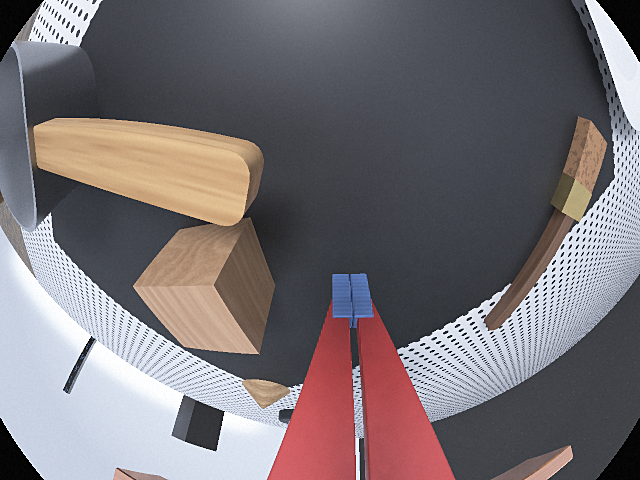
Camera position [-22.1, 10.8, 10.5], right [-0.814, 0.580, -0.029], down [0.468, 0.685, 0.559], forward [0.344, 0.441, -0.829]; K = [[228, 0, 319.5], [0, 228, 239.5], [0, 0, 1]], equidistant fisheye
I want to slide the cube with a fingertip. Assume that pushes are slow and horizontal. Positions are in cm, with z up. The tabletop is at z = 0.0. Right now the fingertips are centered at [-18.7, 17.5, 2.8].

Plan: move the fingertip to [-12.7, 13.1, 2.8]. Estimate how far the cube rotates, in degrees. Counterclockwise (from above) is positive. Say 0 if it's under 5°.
33

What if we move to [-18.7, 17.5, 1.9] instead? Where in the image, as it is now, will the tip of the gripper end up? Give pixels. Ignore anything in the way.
[347, 266]
